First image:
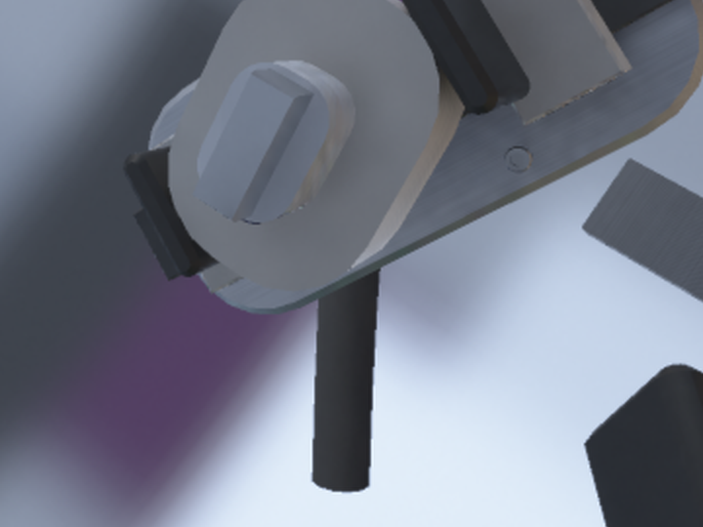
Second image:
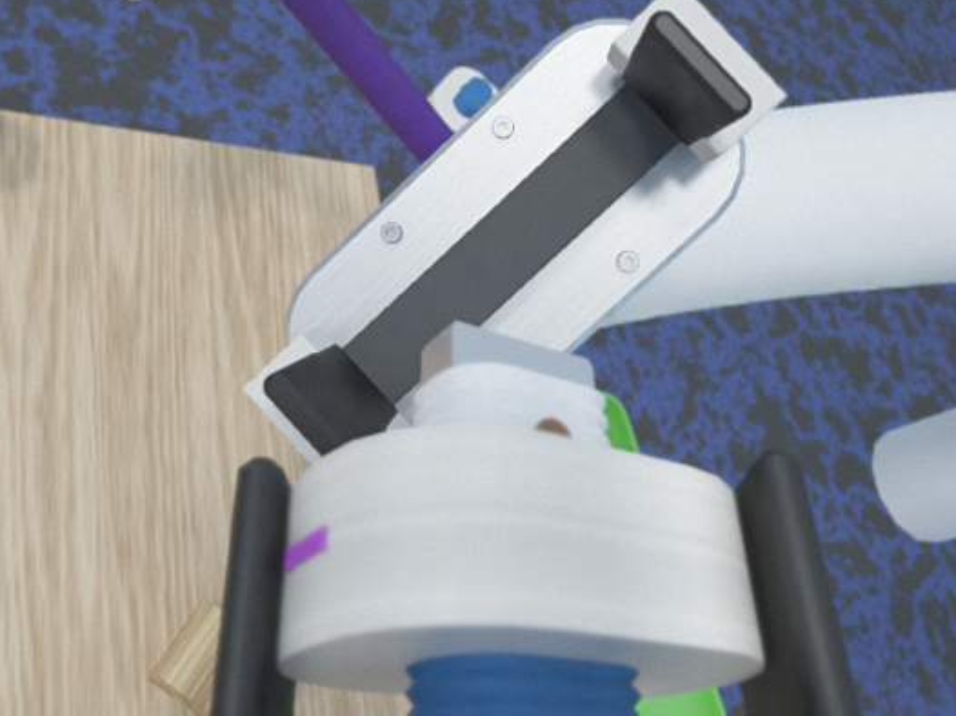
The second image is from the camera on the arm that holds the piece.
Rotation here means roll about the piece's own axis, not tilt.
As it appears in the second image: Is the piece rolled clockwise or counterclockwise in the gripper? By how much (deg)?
Clockwise, 31°
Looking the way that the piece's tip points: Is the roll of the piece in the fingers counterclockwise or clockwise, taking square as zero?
Clockwise
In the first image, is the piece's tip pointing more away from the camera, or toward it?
Toward
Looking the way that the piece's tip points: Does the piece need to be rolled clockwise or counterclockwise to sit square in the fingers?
Counterclockwise
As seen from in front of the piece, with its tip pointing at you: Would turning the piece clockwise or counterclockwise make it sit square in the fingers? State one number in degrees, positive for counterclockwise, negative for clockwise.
-31
